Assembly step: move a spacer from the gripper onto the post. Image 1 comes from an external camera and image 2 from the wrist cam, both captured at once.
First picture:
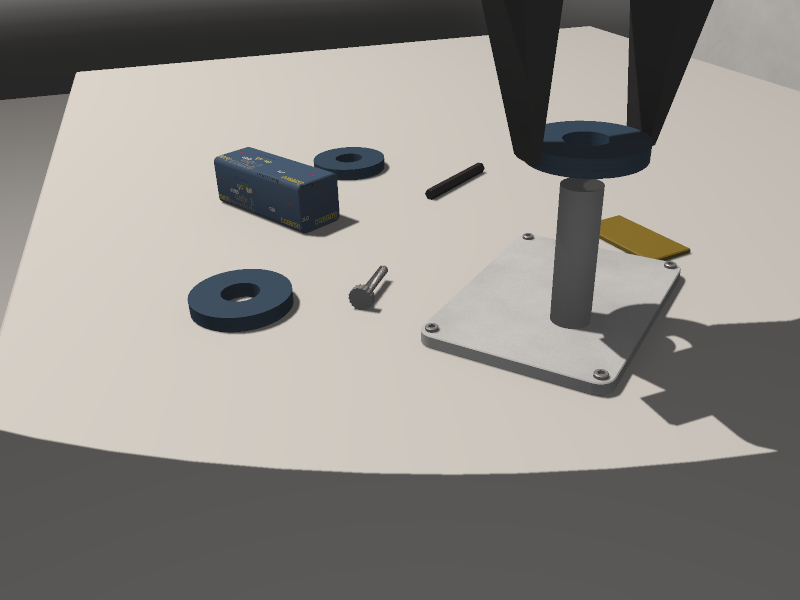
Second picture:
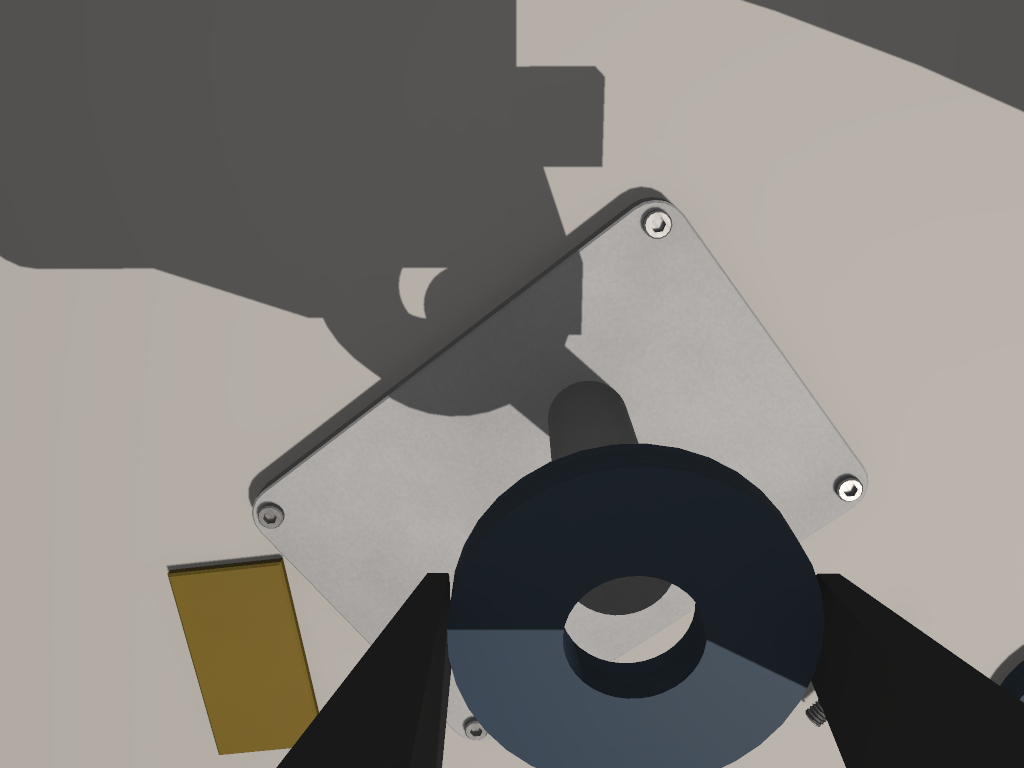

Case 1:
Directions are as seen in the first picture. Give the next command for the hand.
It's lined up and straight, so slide it straight on.
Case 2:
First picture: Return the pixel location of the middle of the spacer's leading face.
(584, 157)
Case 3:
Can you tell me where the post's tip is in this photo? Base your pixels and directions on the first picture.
(582, 184)
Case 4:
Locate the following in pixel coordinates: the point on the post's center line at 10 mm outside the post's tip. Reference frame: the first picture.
(584, 160)
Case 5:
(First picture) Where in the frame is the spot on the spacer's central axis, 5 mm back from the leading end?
(585, 145)
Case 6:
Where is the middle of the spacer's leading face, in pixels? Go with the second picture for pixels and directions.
(627, 606)
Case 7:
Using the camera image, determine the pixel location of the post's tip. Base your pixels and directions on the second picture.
(618, 565)
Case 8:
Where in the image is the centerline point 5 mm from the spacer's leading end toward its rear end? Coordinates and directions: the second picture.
(632, 627)
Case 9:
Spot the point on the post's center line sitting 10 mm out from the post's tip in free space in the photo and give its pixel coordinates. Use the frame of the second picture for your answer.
(626, 602)
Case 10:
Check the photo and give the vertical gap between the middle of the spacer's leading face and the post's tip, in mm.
11.1 mm
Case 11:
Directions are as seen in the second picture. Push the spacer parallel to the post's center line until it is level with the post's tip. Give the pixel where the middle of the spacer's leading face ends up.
(618, 564)
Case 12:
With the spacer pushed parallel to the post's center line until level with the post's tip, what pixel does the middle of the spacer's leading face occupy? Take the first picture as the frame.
(582, 184)
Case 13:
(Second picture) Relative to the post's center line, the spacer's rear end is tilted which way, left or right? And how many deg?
0°
